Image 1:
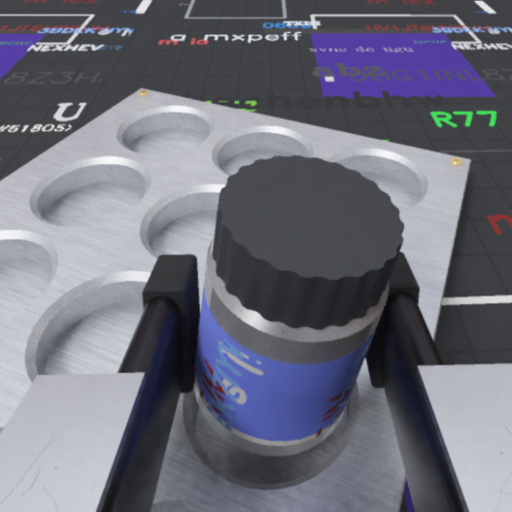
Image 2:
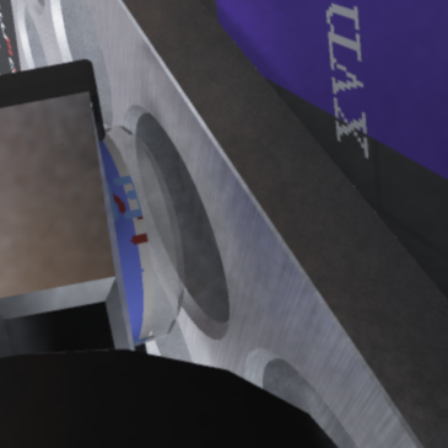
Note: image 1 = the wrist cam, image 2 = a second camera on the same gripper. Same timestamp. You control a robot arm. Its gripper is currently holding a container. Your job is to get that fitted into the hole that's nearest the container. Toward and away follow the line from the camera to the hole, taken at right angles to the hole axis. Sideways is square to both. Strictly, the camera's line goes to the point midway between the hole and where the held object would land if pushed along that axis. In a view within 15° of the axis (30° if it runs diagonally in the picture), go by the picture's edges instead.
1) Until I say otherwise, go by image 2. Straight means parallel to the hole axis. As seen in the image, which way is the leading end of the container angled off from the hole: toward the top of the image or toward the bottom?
bottom

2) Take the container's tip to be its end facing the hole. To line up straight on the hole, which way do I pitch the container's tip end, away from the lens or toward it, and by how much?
Toward the lens, 5°

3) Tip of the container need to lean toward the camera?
Yes

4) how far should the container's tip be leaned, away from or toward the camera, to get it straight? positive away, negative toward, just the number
-5°
